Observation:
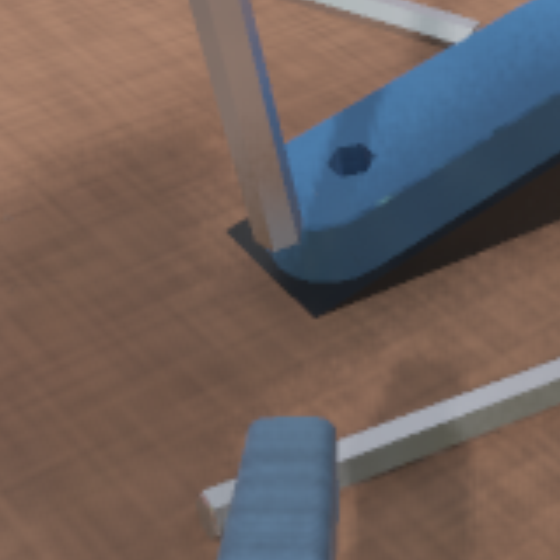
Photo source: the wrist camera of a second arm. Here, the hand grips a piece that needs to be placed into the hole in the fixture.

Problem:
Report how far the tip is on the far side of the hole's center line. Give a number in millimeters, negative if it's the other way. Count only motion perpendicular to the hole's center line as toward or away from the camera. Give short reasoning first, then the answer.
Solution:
Tip at (279, 234), hole at (351, 160)
Gap along the axis ≈ 11.8 mm
Pushed straight in, it lands at (301, 309)
Its miss has a component of 132.2 px nearer to the camera
Scale that way ≈ 5.98 px/mm
Offset = 132.2 / 5.98 = 22.1 mm
Final answer: -22.1
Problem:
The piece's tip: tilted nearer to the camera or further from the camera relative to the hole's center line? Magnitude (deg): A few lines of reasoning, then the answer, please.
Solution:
If it were straight, the piece would be seen about 47° from end-on
It's seen about 44° from end-on
Its tail end leans 47 - 44 = 3° nearer to the camera, so its tip points further from the camera
Final answer: 3 deg further
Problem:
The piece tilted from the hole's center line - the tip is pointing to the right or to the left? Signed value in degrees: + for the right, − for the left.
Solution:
-1
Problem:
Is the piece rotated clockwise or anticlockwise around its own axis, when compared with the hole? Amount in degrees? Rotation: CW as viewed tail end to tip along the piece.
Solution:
Hard to tell from this view: probably between 3 deg clockwise and 25 deg anticlockwise. A closer look or another angle would help.
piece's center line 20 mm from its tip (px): (243, 93)
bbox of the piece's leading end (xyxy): [256, 216, 303, 252]
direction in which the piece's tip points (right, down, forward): [0.11, 0.66, 0.74]
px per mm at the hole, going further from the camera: 5.5
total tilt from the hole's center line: 3 deg
